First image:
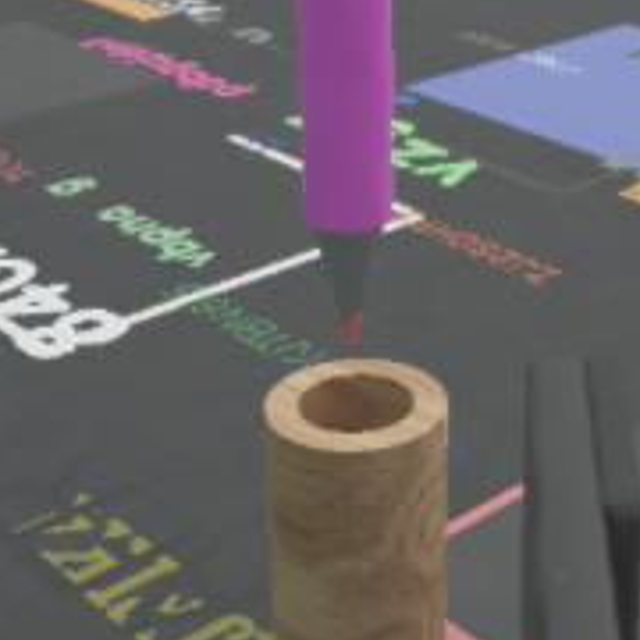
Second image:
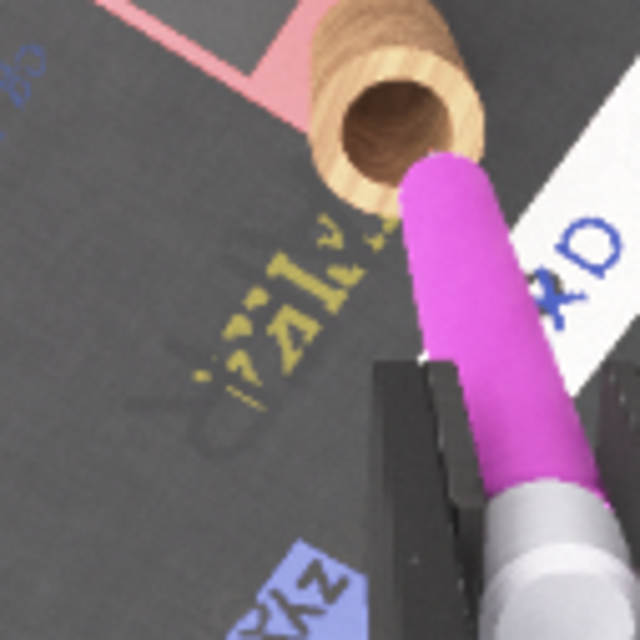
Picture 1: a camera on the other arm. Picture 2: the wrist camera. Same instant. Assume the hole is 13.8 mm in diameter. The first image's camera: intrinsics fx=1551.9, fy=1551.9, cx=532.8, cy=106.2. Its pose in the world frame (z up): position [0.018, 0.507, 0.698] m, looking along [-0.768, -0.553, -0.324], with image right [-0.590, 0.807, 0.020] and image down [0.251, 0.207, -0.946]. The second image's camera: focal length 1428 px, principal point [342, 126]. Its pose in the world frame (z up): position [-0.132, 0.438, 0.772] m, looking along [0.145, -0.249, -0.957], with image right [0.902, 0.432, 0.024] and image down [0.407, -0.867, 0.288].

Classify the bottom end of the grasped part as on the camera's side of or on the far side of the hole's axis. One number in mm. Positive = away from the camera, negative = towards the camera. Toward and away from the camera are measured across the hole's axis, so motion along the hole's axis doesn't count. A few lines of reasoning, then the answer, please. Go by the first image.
The first image: leading end at [351, 341], hole at [356, 402]
The second image: leading end at [433, 152], hole at [397, 133]
Let g be the gap along the axis, d the offset away from the first image's camera, and s the offset to the right in the first image
s ≈ -0.4 mm
In the first image it looks 6.8 mm out along the axis: 0.87 g + 0.49 d = 6.8
In the second image it looks 3.6 mm across the axis (right is positive): -1.0 d - 0.09 s = 3.6
Solving: g = 9.8 mm, d = -3.6 mm
Answer: -3.6
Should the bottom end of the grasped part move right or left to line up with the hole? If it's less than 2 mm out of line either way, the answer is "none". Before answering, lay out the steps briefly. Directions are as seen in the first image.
Leading end at [351, 341], hole at [356, 402]
Gap along the axis ≈ 9.9 mm
Pushed straight in, it lands at [352, 418]
Its miss has a component of 3.6 px left
Scale that way ≈ 8.7 px/mm
Offset = 3.6 / 8.7 = 0.4 mm
Answer: none
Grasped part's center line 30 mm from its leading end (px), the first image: [346, 88]
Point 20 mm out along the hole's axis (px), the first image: [353, 245]
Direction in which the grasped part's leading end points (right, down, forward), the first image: [-0.02, 0.95, 0.32]
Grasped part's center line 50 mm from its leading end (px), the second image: [485, 341]
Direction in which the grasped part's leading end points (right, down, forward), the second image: [-0.02, -0.29, 0.96]
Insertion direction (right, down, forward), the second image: [-0.02, -0.29, 0.96]
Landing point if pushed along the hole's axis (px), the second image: [426, 127]
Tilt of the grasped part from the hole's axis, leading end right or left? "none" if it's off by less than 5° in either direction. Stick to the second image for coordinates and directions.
none
